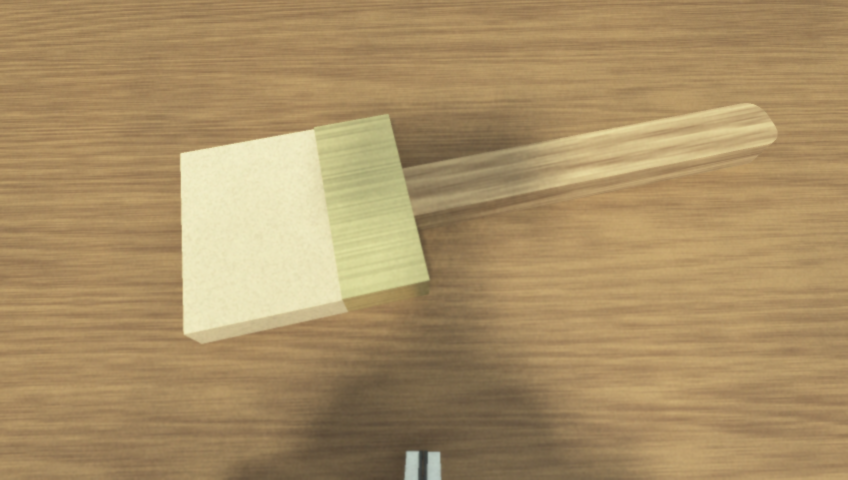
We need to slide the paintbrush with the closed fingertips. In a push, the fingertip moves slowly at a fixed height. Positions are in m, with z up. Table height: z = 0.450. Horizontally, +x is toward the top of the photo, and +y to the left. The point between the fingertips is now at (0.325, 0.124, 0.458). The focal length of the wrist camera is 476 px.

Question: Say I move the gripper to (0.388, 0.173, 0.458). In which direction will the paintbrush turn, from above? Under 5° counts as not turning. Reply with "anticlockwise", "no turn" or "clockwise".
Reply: clockwise
